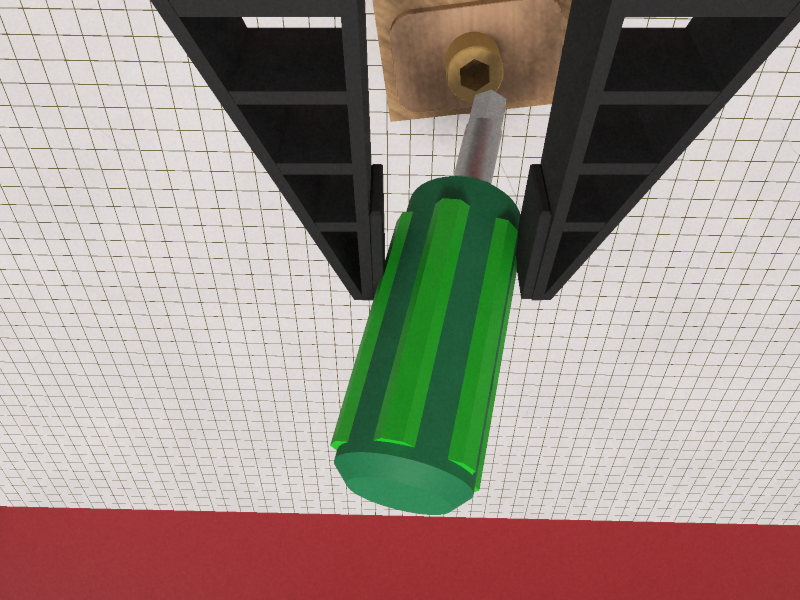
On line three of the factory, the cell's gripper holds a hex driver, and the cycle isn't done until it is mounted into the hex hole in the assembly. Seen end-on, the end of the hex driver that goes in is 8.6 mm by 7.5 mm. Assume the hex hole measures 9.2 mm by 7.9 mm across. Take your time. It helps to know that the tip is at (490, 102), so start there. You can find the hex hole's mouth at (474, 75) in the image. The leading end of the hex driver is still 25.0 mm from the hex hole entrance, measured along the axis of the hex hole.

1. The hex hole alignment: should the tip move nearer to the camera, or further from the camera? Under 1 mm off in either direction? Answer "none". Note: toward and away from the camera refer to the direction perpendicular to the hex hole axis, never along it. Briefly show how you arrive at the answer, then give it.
Tip at (490, 102), hex hole at (474, 75)
Gap along the axis ≈ 25.0 mm
Pushed straight in, it lands at (482, 62)
Its miss has a component of 11.3 px nearer to the camera
Scale that way ≈ 3.58 px/mm
Offset = 11.3 / 3.58 = 3.2 mm
Answer: Further
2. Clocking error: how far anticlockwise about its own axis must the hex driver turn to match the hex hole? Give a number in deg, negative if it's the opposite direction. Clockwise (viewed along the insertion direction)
7
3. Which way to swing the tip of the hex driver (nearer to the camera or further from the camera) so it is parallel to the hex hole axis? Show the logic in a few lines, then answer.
Tip at (490, 102)
50 mm back along its center line: (451, 271)
If it were straight, that would be at (512, 220)
The difference has a component of 49.7 px further from the camera
At about 4.15 px/mm, that's 49.7 / 4.15 = 12.0 mm
Its back end leans asin(12.0 / 50) = 14° that way, so its tip points nearer to the camera
Answer: Further
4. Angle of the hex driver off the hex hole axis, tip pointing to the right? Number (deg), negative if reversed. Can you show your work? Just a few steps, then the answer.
Tip at (490, 102)
50 mm back along its center line: (451, 271)
If it were straight, that would be at (512, 220)
The difference has a component of 71.7 px to the left
At about 5.23 px/mm, that's 71.7 / 5.23 = 13.7 mm
Its back end leans asin(13.7 / 50) = 16° that way, so its tip points to the right
Answer: 16
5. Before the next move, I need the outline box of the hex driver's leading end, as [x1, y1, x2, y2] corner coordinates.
[476, 90, 504, 113]
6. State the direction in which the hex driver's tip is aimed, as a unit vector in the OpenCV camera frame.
[0.23, -0.84, 0.50]
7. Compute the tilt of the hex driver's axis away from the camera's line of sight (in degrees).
42
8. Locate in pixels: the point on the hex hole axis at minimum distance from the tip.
(481, 116)
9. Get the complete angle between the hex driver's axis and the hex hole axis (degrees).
21
